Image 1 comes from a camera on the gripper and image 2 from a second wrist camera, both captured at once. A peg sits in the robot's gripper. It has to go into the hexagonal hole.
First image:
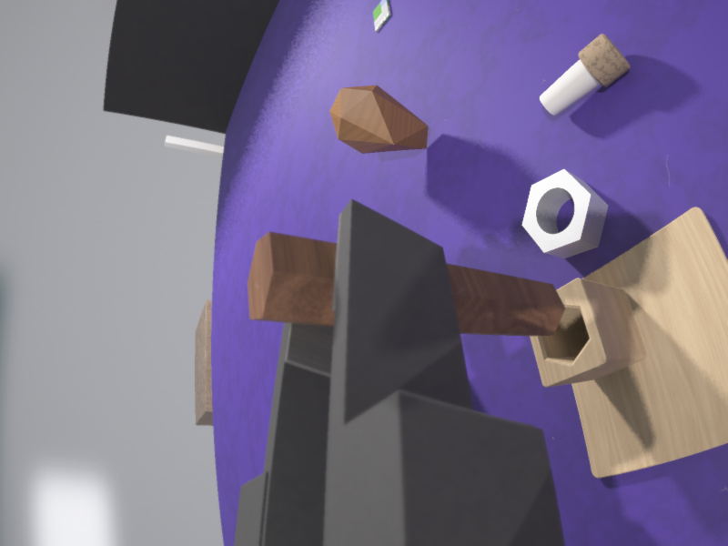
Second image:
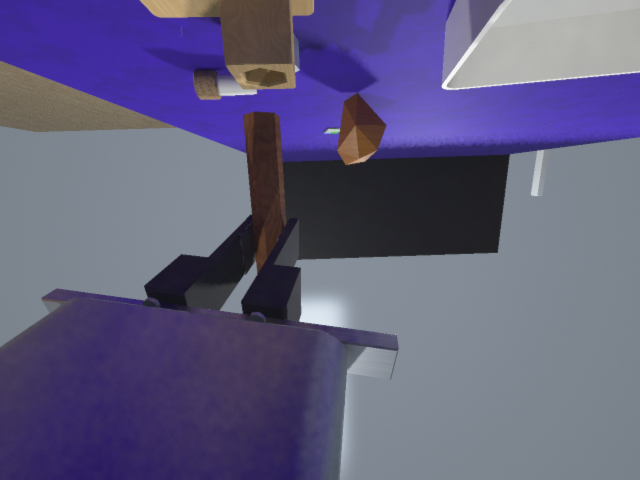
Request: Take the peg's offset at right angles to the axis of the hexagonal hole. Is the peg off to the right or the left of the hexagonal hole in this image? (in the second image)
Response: The left
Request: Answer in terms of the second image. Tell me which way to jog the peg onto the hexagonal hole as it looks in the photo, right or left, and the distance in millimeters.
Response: Right, 2.5 millimeters
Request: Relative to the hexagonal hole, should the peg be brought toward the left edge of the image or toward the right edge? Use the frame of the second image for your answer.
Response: It should be brought toward the right edge.
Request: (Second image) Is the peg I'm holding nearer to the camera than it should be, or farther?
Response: It's farther than it should be.
